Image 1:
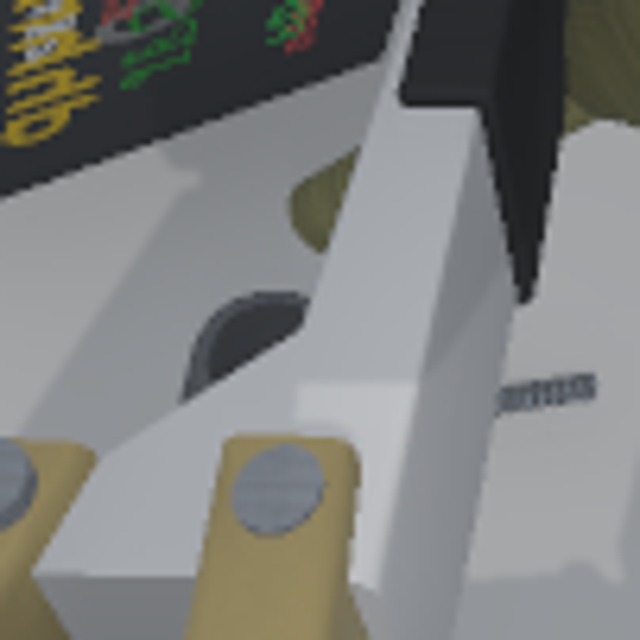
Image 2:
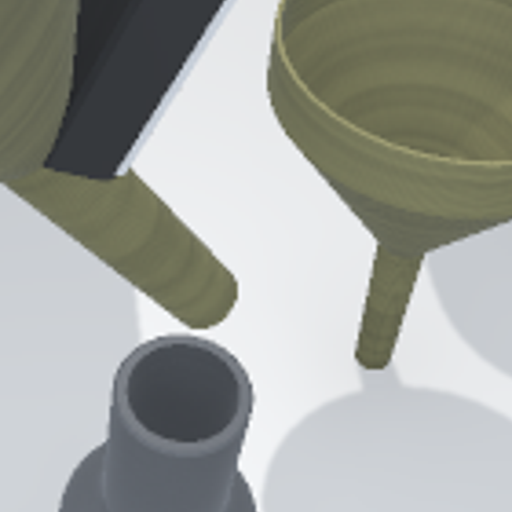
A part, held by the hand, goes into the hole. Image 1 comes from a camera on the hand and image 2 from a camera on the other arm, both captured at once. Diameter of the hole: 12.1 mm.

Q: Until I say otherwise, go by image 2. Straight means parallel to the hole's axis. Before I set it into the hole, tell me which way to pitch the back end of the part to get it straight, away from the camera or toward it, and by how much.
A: Away from the camera by 13°
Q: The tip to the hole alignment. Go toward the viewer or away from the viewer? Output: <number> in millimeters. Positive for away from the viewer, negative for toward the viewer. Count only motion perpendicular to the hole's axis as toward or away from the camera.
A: 2
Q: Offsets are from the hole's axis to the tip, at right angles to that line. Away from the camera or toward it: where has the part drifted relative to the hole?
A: Toward it
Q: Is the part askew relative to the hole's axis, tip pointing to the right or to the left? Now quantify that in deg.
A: Right, 32°
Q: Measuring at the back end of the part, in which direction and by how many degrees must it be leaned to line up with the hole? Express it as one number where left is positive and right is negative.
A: -32°
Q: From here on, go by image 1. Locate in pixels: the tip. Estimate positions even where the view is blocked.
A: (317, 216)
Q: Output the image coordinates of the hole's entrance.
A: (275, 360)
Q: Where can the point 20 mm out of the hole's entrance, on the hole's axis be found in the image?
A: (310, 237)
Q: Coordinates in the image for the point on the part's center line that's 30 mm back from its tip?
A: (579, 72)
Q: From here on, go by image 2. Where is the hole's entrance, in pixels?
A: (183, 392)
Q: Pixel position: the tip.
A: (206, 297)
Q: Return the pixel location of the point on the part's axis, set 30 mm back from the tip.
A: (27, 136)
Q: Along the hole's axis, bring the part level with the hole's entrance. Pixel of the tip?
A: (184, 407)
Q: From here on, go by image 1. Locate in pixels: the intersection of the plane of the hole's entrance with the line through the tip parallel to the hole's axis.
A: (281, 343)
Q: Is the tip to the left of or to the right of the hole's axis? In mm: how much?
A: 0 mm
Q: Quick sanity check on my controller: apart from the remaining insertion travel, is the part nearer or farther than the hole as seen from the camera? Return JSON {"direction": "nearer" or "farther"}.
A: {"direction": "farther"}
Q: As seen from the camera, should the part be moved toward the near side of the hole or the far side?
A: near
